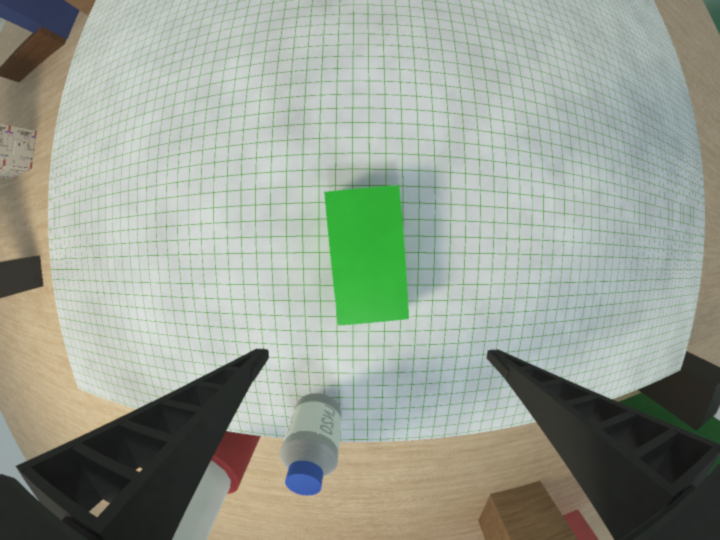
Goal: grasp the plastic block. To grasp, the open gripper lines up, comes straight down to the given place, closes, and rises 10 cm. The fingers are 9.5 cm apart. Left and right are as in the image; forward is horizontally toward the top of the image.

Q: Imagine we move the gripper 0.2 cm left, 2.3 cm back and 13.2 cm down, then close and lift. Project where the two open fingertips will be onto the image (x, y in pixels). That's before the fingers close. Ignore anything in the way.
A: (312, 314) and (421, 315)

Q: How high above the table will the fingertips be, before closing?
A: 0.5 cm

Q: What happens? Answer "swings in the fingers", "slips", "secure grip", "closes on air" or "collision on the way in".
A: slips
